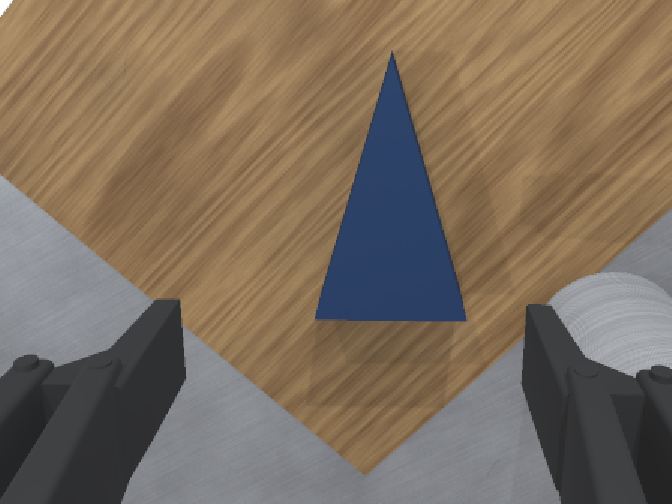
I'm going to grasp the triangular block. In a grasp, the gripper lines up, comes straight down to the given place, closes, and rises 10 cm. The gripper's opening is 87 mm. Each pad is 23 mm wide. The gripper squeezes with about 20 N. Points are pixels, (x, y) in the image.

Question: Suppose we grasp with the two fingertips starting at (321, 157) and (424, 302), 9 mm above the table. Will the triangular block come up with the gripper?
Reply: No.
